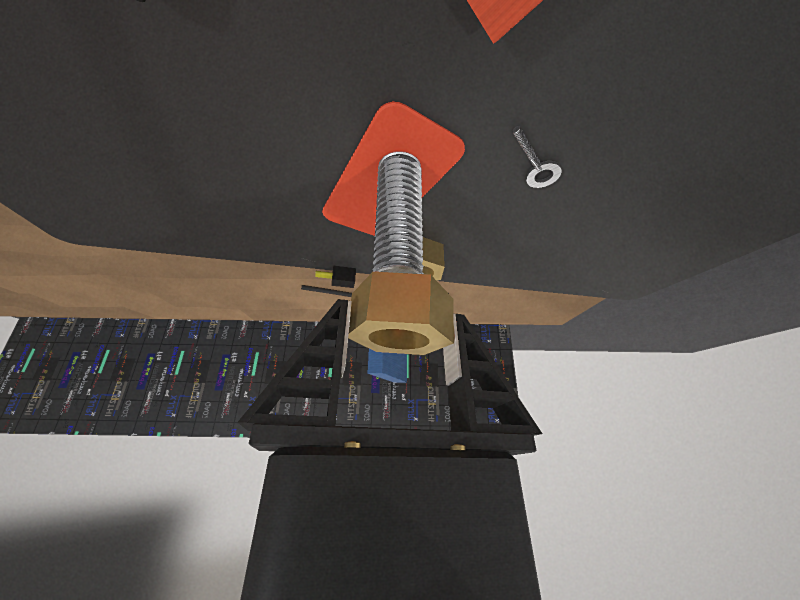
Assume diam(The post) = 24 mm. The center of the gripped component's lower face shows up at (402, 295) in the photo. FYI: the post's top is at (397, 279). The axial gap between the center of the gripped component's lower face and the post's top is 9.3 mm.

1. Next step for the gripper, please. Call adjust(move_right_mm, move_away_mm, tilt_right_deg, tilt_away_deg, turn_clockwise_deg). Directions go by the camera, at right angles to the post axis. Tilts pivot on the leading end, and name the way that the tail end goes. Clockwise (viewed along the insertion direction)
adjust(-2.2, 3.5, 3, 4, 0)
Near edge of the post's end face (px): (397, 268)
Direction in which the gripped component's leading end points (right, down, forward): [0.07, -0.90, 0.44]
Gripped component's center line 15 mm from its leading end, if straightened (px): (401, 328)
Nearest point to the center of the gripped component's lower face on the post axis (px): (397, 298)
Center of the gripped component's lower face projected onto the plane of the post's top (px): (402, 276)
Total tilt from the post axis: 5.2°
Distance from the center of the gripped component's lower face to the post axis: 4.2 mm
